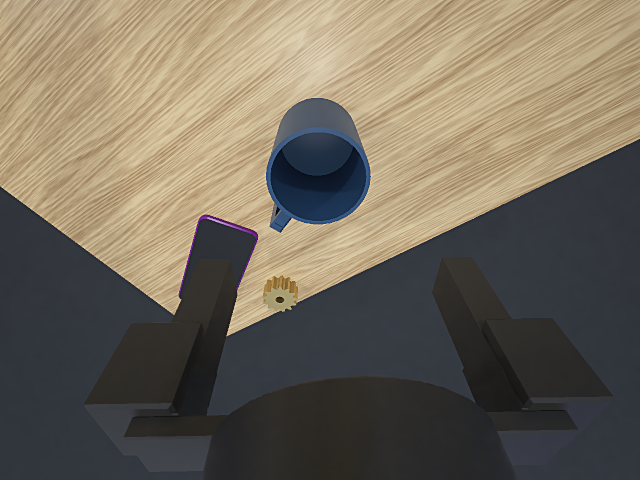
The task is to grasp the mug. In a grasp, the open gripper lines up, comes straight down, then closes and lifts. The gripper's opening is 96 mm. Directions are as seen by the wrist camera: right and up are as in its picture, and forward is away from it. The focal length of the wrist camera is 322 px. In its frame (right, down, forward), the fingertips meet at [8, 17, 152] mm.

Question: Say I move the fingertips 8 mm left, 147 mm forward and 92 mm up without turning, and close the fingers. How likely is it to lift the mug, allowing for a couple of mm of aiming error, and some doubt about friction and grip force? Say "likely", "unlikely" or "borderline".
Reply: likely

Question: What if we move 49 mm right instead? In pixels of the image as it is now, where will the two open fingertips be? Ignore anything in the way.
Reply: [338, 277] and [539, 275]

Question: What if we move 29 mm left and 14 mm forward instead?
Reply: [185, 273] and [370, 272]
